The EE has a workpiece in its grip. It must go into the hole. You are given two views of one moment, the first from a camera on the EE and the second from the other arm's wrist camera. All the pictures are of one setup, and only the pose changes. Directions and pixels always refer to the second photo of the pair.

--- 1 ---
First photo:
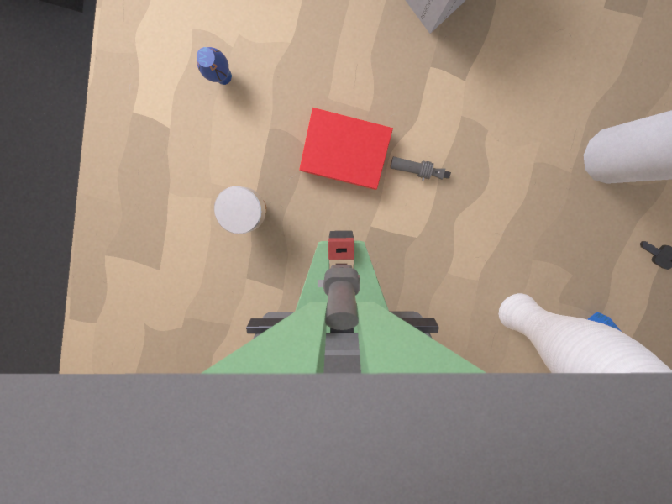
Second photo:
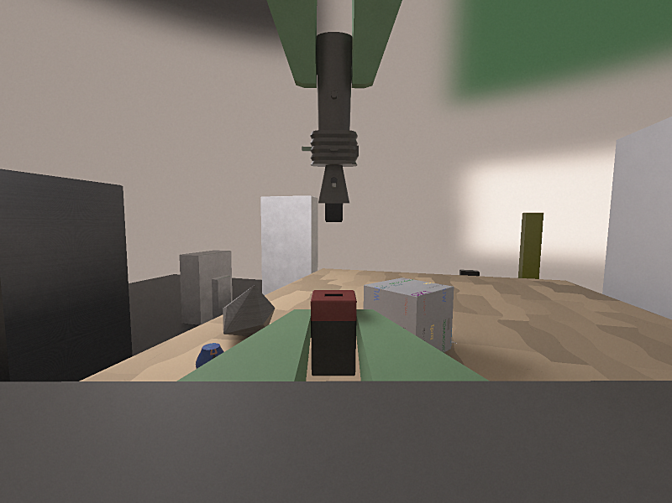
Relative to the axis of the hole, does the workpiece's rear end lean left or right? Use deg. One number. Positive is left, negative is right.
0.0
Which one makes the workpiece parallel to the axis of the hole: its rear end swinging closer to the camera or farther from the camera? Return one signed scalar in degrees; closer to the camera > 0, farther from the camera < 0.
0.0
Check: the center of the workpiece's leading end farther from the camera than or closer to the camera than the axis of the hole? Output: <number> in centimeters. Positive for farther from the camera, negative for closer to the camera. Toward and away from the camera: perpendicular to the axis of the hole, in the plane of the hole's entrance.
0.0
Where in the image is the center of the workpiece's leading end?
(333, 221)
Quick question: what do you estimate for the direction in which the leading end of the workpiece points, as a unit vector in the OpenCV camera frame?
[0.00, 0.98, 0.19]

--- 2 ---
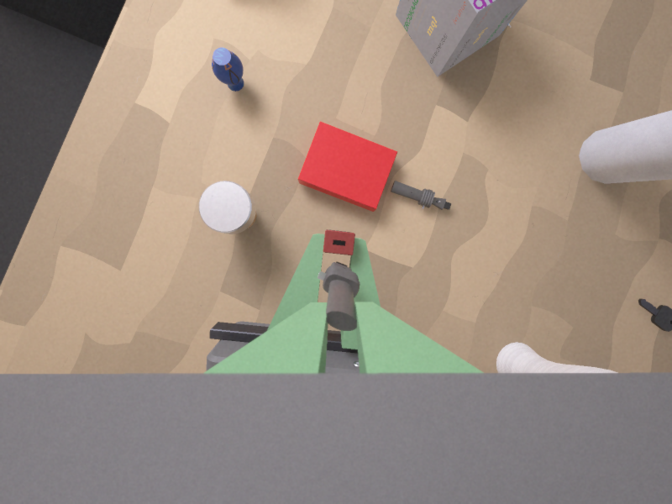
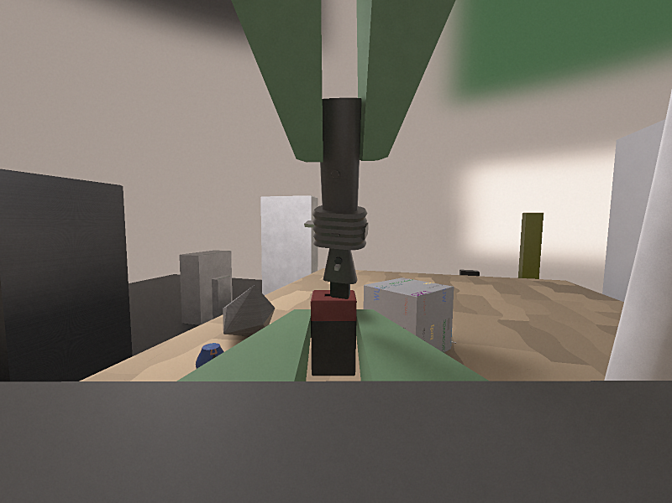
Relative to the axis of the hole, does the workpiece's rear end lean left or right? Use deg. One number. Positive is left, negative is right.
0.8
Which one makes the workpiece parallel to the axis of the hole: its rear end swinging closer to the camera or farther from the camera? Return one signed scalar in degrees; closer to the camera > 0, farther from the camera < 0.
-11.9
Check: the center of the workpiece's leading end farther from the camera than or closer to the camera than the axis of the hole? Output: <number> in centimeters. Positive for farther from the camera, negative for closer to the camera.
-1.1
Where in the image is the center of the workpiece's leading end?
(340, 296)
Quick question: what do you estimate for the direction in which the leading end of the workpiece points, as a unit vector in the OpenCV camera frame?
[0.01, 0.92, 0.38]

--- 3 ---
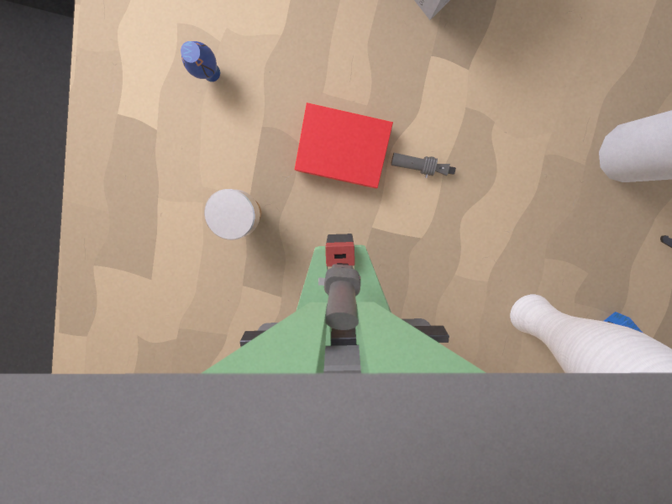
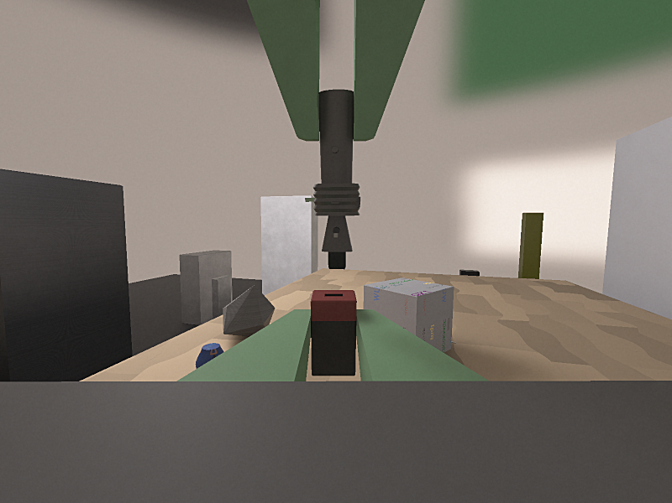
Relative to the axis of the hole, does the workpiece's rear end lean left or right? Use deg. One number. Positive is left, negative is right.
0.7
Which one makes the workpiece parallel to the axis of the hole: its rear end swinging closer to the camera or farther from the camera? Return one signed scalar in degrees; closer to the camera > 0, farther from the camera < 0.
0.0
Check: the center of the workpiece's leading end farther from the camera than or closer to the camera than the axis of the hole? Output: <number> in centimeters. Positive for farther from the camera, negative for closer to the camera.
-0.1
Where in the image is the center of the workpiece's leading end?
(337, 268)
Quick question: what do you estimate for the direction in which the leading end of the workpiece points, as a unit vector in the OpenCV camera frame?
[0.01, 0.98, 0.19]

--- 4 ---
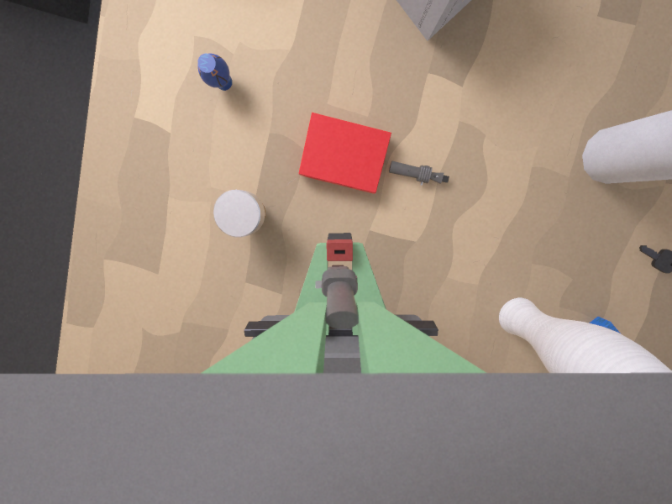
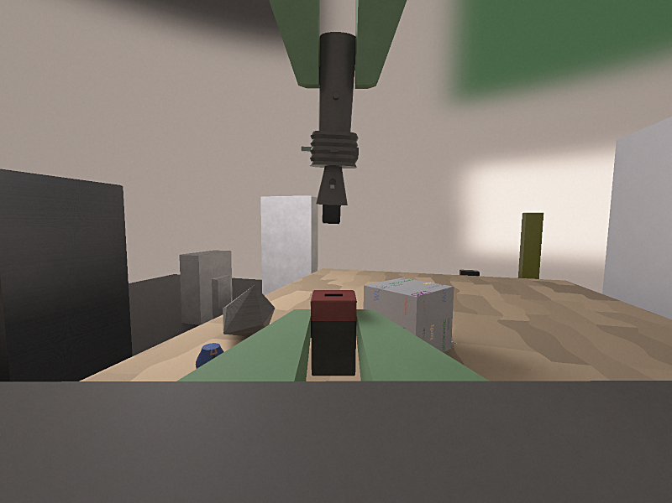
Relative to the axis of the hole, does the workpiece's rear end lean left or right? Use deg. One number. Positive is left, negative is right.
-2.2
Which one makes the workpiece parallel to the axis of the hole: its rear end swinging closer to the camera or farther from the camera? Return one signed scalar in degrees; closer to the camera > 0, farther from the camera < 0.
-0.1
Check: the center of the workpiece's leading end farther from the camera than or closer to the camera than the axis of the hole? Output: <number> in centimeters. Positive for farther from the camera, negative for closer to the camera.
-0.1
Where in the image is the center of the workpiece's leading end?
(331, 223)
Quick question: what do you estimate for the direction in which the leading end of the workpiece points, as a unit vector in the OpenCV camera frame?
[-0.04, 0.98, 0.19]

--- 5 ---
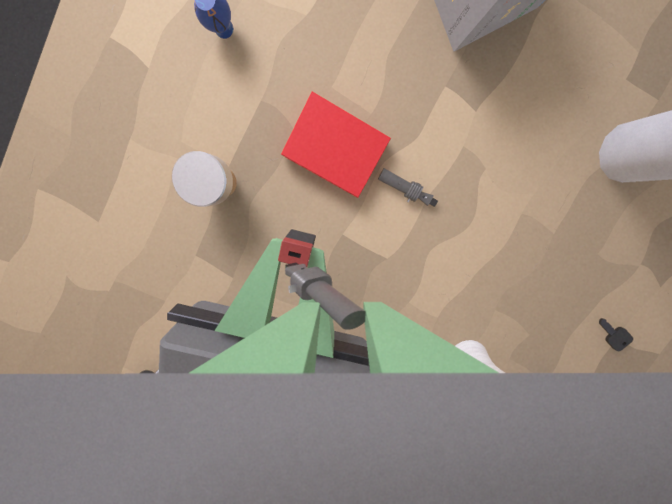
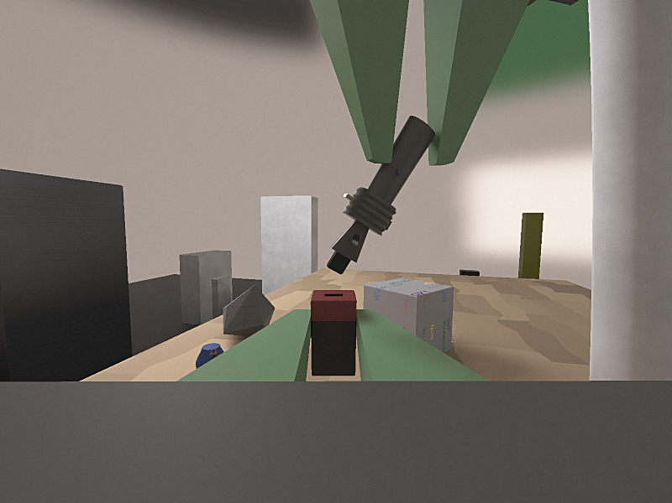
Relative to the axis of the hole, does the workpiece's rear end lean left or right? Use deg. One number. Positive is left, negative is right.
-31.1
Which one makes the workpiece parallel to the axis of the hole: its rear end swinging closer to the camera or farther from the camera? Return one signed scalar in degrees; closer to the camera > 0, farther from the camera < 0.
5.7
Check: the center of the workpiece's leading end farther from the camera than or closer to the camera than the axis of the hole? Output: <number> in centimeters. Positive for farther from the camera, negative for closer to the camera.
-0.3
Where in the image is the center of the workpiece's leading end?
(333, 270)
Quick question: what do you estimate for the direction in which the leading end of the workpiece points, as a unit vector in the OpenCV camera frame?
[-0.52, 0.85, 0.07]
